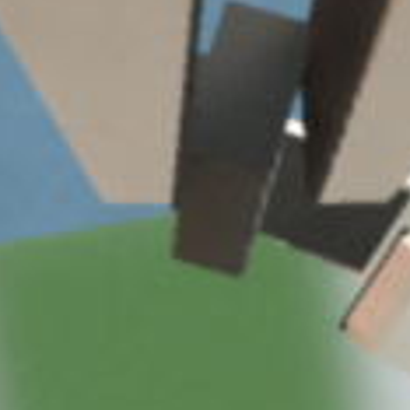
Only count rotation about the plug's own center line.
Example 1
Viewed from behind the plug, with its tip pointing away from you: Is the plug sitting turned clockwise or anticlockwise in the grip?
Clockwise

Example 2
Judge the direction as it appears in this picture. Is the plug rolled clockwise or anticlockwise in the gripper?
Clockwise
